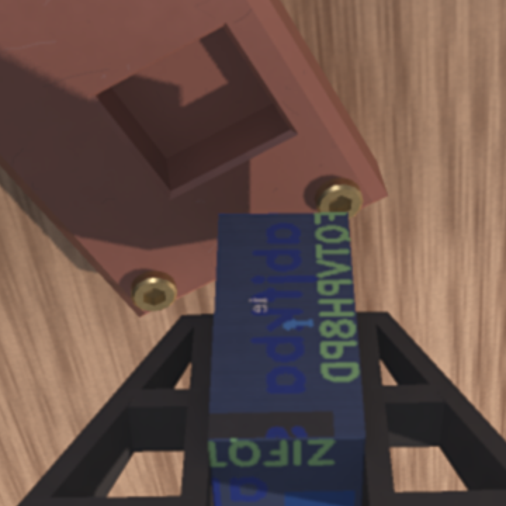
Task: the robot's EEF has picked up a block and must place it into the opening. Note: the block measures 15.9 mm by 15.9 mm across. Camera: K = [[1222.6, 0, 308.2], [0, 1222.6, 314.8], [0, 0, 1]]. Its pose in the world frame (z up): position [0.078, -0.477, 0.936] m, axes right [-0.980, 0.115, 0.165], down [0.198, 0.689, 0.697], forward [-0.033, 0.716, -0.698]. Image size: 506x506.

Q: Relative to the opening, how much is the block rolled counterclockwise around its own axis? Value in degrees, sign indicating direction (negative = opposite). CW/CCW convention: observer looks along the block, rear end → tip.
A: -27
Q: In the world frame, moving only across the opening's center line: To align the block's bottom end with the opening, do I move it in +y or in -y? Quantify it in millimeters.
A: -y, 18 mm
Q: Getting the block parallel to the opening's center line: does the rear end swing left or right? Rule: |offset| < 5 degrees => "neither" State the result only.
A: Right
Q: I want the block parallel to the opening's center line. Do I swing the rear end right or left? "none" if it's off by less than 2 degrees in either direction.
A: Right
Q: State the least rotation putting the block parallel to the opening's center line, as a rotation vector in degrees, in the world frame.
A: [-3, -8, 0]
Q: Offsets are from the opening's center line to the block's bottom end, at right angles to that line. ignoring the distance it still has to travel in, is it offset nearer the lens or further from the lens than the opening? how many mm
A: further from the lens, 18 mm
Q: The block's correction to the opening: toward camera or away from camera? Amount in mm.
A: Toward camera, 18 mm.
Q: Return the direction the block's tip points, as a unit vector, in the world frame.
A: [-0.14, 0.04, -0.99]
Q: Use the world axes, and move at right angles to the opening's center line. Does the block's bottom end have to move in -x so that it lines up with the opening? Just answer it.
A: No
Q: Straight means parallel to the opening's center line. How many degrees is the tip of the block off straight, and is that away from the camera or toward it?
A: 3°, away from the camera
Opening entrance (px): [195, 116]
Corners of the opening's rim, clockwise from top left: [95, 98], [223, 29], [291, 133], [171, 194]
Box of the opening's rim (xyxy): [95, 29, 291, 194]
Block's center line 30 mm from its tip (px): [286, 441]
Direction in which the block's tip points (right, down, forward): [-0.02, -0.69, 0.73]
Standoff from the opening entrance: 9 mm
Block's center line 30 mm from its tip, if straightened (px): [325, 443]
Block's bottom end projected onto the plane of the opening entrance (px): [273, 213]
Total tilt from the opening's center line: 8 degrees
